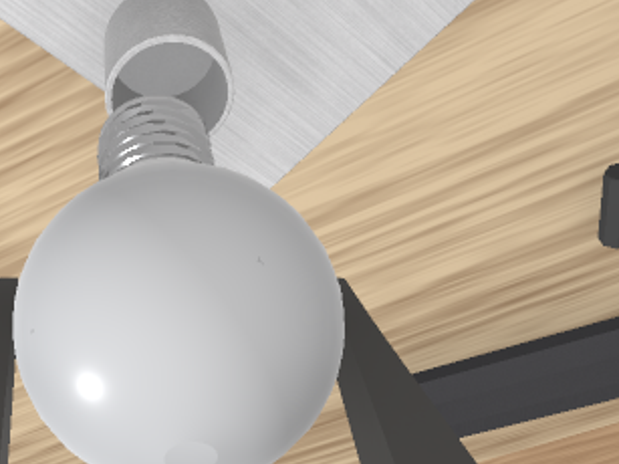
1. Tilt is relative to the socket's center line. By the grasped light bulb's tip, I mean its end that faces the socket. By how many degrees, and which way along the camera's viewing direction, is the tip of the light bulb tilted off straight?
1.8° toward the camera

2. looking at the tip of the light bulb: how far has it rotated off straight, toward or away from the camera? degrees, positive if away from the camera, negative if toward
-1.8°

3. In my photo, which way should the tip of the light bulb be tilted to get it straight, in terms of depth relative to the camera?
Away from the camera

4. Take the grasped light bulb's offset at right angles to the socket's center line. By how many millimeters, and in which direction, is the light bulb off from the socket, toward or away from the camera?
5.2 mm away from the camera

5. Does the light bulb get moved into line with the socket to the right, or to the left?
right

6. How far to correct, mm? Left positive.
-5.1 mm

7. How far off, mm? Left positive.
5.1 mm
